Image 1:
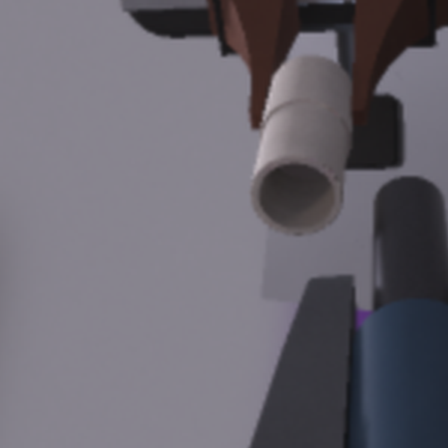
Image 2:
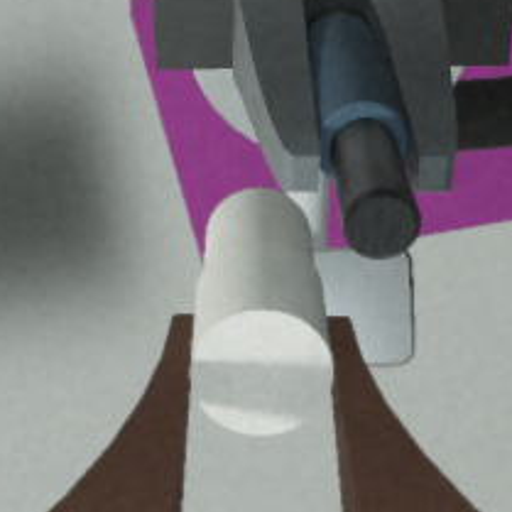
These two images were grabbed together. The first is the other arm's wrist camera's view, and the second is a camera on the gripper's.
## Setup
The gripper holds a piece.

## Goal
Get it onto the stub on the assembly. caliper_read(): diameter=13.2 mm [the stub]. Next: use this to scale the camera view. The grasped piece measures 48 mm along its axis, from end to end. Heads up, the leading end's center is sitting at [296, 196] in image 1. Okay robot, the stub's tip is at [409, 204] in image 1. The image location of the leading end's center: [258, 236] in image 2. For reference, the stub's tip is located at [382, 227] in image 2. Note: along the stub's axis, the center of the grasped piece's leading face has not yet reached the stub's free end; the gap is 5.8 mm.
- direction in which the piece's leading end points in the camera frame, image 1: [0.06, 0.50, -0.86]
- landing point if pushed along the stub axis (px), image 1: [294, 212]
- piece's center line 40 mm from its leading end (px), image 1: [310, 108]
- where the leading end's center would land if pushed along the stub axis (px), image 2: [258, 223]
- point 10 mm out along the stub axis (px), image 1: [407, 178]

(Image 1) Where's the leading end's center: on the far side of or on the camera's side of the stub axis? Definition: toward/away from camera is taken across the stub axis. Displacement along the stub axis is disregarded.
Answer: far side
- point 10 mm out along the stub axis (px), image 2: [388, 250]
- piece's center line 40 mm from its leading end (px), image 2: [260, 345]

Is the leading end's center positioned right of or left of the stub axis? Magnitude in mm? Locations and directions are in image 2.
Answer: left, 20.6 mm

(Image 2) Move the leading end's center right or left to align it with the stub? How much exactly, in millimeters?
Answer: right, 20.6 mm
